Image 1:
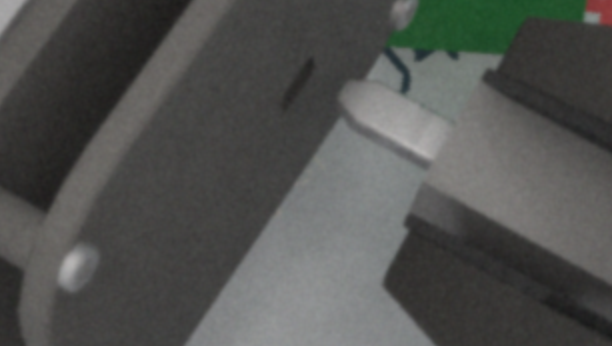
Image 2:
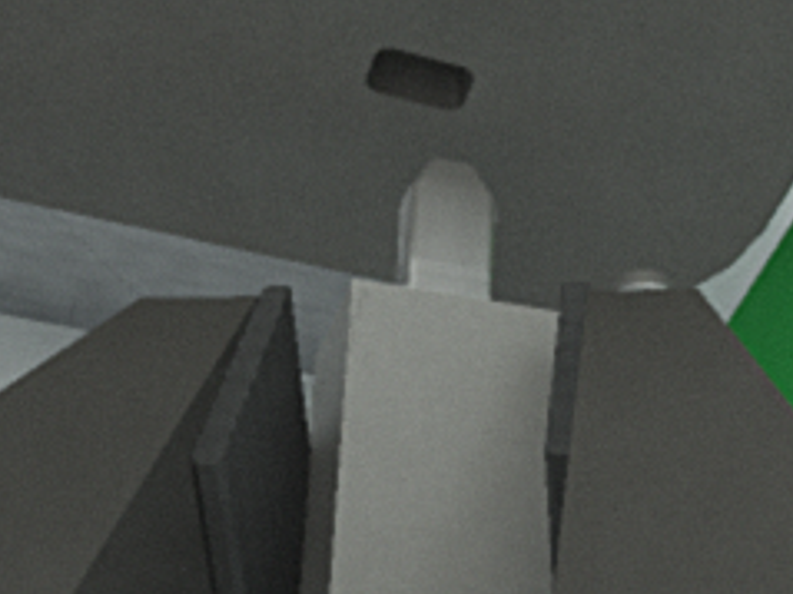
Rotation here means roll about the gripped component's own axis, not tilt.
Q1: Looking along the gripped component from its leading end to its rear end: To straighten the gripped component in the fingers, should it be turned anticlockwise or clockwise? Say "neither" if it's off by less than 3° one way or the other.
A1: clockwise
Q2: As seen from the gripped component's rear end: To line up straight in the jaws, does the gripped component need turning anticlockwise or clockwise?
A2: anticlockwise
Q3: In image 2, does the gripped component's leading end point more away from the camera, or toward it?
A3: away
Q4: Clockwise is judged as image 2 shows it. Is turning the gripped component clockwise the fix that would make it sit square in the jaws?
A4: no
